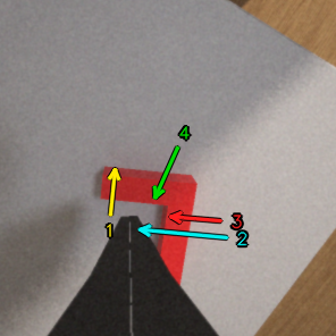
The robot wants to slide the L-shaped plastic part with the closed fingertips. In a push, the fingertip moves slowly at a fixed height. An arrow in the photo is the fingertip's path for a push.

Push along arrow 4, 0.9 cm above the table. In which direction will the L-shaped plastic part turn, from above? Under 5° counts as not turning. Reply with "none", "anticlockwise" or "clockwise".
anticlockwise

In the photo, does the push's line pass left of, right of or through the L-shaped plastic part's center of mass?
Left of it

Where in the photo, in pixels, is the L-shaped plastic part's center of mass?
[160, 213]

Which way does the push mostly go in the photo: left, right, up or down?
down

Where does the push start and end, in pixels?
From [177, 147] to [155, 197]
